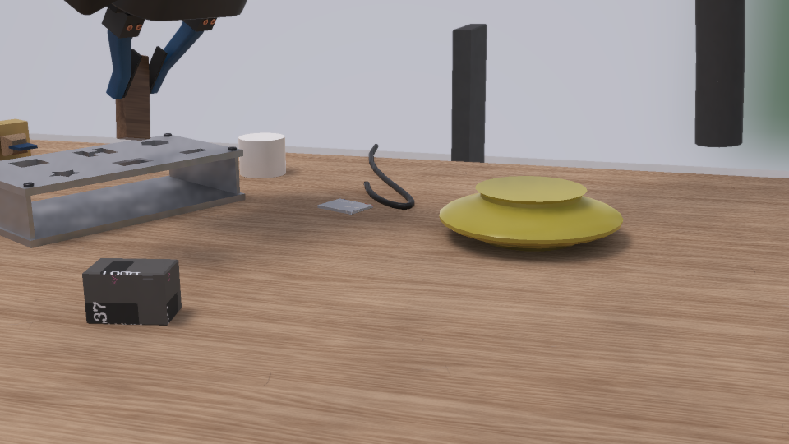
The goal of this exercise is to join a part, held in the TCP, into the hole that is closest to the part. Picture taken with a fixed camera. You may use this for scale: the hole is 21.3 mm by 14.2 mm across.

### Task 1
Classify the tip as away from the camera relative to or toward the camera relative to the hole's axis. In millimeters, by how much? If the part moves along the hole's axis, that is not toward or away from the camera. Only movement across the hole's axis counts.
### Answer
Hard to tell from this view: probably between 7.0 mm toward and 8.0 mm away. A closer look or another angle would help.
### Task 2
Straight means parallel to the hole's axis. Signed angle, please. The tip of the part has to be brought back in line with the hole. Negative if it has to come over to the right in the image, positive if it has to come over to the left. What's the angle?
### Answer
-3°
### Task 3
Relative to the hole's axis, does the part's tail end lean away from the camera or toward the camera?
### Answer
away
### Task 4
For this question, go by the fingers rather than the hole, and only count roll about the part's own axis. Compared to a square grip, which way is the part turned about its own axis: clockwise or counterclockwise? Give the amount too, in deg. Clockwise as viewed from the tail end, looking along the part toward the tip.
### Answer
clockwise, 13°
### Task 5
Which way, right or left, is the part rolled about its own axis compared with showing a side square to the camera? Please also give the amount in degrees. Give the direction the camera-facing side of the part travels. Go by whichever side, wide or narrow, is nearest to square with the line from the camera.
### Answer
right, 33°
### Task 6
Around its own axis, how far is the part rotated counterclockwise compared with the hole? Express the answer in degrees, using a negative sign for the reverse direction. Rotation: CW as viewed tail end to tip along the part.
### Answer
1
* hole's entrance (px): [132, 161]
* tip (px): [133, 139]
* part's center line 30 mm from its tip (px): [132, 95]
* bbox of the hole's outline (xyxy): [113, 158, 151, 165]
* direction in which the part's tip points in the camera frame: [0.03, 1.00, -0.03]
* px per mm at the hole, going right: 1.5
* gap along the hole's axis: 15.5 mm
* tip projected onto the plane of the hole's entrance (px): [135, 161]
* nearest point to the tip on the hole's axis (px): [130, 139]
